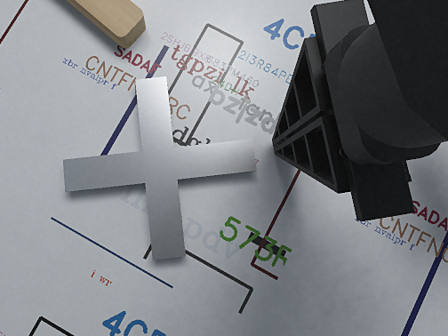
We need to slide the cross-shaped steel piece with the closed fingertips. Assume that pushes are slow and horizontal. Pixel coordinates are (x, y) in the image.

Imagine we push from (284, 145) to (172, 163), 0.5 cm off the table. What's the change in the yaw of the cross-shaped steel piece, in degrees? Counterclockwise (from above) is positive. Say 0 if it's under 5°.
0
